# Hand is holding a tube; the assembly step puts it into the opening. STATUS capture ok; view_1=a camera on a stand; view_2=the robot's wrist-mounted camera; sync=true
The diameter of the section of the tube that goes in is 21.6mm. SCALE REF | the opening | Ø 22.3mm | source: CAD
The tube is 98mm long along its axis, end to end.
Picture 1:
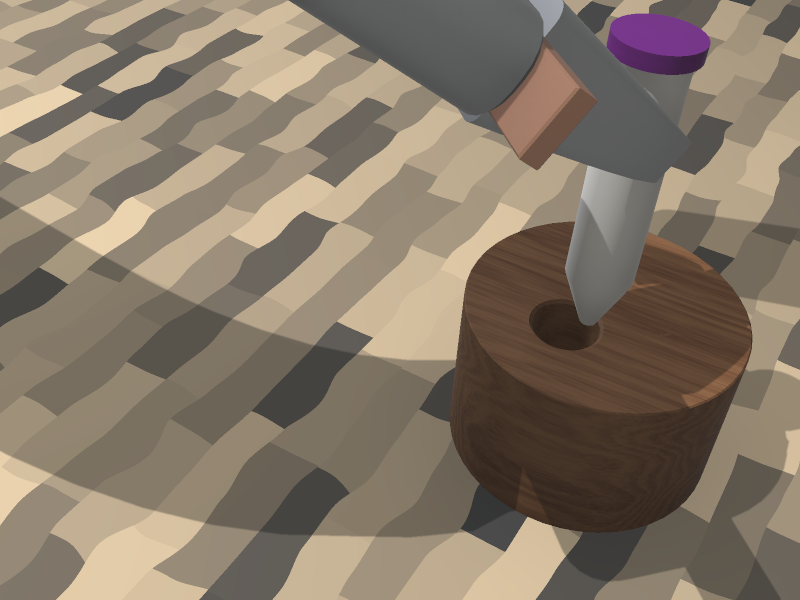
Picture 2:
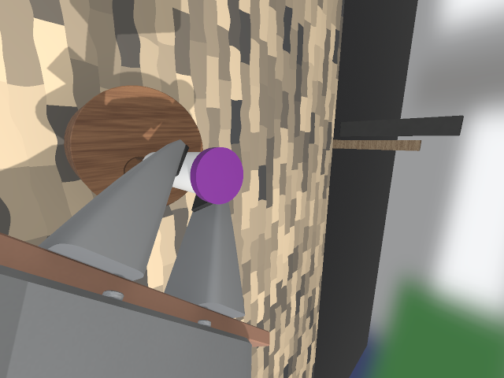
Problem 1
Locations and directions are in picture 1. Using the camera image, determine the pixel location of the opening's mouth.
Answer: (566, 324)
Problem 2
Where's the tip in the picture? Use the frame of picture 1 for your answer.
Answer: (587, 320)
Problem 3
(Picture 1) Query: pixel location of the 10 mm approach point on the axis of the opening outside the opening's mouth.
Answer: (571, 301)
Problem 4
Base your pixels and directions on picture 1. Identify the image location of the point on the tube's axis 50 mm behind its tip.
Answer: (620, 190)
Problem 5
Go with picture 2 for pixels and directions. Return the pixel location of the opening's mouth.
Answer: (141, 172)
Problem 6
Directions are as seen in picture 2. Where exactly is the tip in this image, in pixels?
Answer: (148, 165)
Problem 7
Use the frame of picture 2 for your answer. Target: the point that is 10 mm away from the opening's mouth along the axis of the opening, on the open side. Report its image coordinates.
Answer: (145, 173)
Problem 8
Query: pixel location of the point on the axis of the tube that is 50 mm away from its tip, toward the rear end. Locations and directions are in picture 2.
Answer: (175, 169)
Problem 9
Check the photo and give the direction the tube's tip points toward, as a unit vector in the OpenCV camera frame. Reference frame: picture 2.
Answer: [-0.69, -0.12, 0.71]
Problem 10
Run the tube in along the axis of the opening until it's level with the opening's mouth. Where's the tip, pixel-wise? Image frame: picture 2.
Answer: (148, 165)
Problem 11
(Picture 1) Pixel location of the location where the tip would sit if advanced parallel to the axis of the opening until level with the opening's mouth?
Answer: (587, 322)
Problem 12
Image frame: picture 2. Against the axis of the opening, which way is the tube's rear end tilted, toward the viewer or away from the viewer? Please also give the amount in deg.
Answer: toward, 1°
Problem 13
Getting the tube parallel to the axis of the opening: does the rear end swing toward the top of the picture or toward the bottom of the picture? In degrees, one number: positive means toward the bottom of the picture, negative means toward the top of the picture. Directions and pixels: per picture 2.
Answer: 2
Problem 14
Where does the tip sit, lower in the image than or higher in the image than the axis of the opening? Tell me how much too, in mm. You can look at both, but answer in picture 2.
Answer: higher, 6.3 mm
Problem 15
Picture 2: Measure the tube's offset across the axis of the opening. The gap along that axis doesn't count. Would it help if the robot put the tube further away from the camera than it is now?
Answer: No
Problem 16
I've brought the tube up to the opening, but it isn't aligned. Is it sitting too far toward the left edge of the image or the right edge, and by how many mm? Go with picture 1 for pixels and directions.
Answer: The right edge, 6.3 mm
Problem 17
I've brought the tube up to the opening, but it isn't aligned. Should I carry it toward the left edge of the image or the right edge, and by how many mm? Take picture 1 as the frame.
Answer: The left edge, 6.3 mm
